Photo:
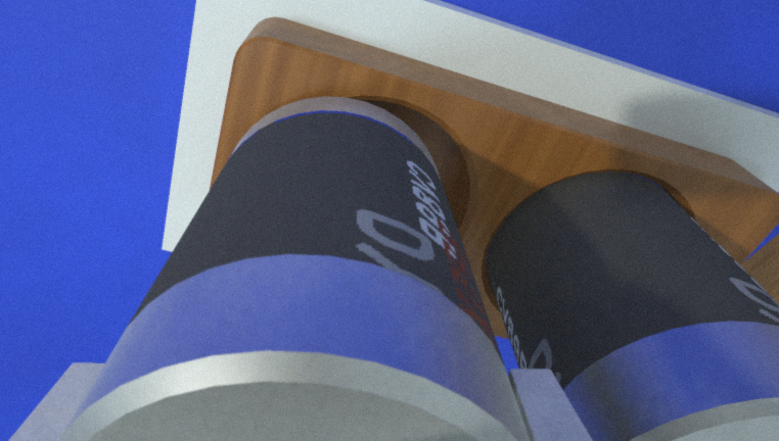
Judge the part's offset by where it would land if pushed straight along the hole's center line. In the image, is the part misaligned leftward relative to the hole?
Yes

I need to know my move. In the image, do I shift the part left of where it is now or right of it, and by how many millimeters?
Right of it, 10.1 mm

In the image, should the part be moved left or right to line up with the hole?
Right

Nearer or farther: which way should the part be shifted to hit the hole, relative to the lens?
Farther

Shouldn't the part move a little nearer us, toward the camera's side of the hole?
No

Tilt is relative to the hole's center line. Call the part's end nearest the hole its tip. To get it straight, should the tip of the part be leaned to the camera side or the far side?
Lean it 5° to the camera side.

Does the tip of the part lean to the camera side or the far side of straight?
It leans to the far side, by 5°.
